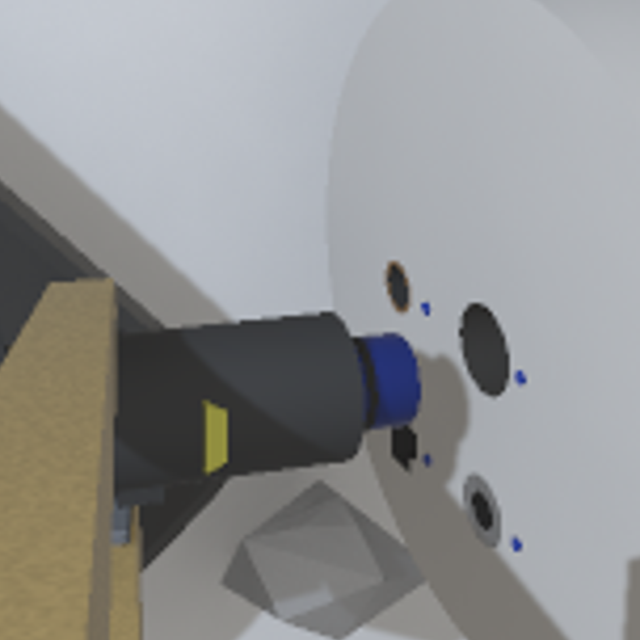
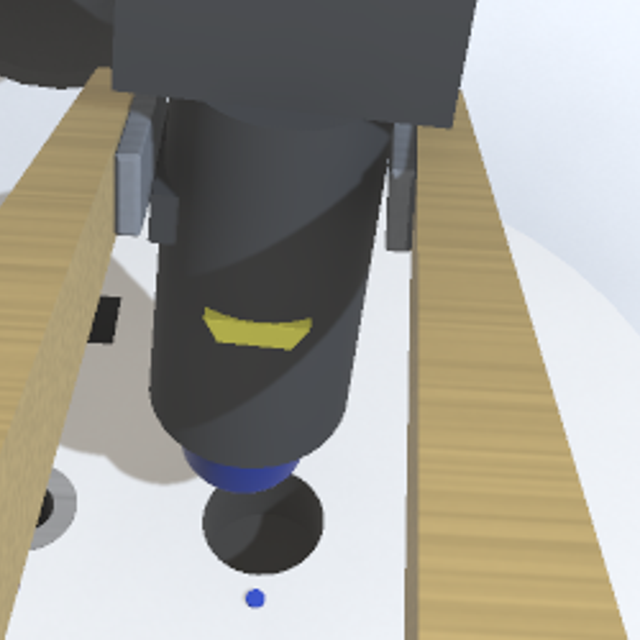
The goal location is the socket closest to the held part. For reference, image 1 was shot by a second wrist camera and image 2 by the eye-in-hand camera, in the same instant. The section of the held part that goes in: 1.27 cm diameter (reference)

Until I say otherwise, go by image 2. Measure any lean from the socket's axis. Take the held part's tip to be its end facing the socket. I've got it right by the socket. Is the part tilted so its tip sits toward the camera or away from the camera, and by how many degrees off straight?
Tip toward the camera, 4°
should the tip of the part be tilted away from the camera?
yes
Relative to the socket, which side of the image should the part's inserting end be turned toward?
Right
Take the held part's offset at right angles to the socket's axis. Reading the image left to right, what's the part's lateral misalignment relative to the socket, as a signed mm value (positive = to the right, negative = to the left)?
-2 mm
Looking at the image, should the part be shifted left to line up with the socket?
No
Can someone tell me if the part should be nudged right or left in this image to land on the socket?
It should be nudged right.
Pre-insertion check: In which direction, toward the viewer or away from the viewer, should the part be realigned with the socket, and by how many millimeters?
Toward the viewer, 2 mm
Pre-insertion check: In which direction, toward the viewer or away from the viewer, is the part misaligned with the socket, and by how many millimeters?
Away from the viewer, 2 mm
